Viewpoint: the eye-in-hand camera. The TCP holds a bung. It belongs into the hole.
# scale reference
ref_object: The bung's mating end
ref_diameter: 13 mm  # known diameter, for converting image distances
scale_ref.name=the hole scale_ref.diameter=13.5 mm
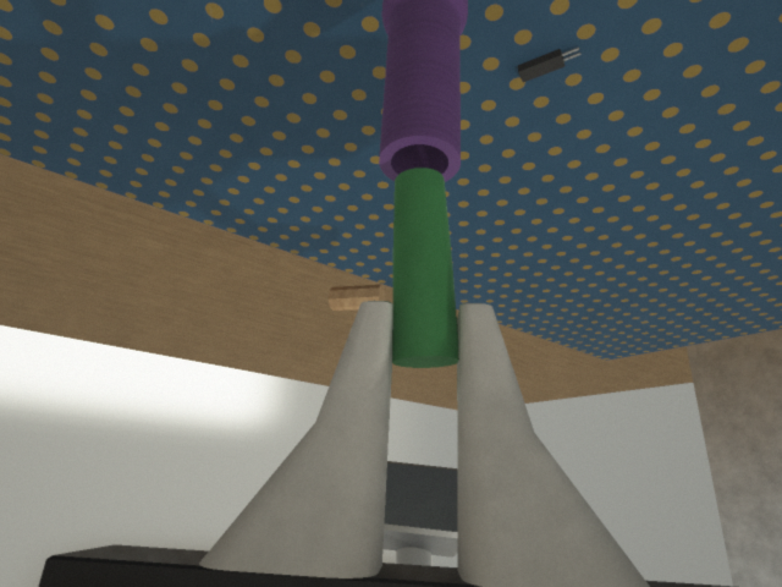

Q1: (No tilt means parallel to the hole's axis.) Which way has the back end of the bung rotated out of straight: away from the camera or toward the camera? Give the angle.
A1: Away from the camera, 4°
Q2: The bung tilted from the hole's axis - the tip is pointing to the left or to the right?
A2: Left
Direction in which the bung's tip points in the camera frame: [-0.01, -0.94, 0.33]
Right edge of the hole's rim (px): x=448, y=164
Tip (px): x=419, y=181
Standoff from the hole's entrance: 4 mm
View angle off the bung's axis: 59°
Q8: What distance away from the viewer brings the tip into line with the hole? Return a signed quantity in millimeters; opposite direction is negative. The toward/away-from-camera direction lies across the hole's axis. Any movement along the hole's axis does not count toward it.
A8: -1
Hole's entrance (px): x=419, y=163
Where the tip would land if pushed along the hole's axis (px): x=419, y=166
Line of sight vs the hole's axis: 53°
